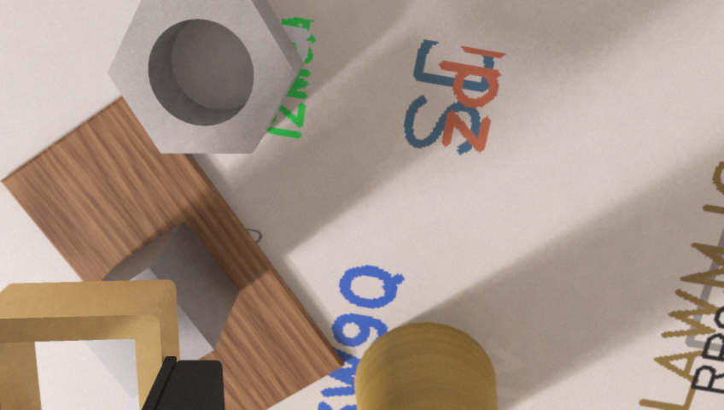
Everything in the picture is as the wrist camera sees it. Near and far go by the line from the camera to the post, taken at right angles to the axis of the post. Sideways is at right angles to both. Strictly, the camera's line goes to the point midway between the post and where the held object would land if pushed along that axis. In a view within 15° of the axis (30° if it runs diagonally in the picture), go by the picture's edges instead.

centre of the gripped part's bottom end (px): (97, 357)
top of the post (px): (140, 335)
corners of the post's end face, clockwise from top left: (66, 320), (149, 267), (213, 349), (132, 398)
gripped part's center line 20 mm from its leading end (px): (71, 402)
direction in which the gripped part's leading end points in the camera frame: [-0.09, -0.23, 0.97]
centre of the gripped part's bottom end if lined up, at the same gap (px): (117, 369)
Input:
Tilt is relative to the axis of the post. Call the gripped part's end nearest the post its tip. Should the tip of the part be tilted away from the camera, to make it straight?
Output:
No
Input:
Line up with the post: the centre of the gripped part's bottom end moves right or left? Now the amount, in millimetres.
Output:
right, 5 mm
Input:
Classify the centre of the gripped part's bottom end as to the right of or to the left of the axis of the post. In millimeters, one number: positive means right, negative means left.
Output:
-5
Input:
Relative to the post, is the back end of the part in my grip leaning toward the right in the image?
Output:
Yes
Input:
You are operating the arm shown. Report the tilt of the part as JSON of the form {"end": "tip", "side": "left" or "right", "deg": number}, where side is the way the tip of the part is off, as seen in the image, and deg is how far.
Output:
{"end": "tip", "side": "left", "deg": 3}
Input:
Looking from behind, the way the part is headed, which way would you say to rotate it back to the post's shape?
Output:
Counterclockwise.
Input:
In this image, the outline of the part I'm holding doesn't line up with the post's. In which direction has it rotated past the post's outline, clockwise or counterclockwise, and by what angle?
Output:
Clockwise, 34°.
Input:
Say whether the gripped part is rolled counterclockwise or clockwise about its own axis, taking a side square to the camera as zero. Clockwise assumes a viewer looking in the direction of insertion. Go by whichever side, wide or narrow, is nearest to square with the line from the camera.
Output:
counterclockwise
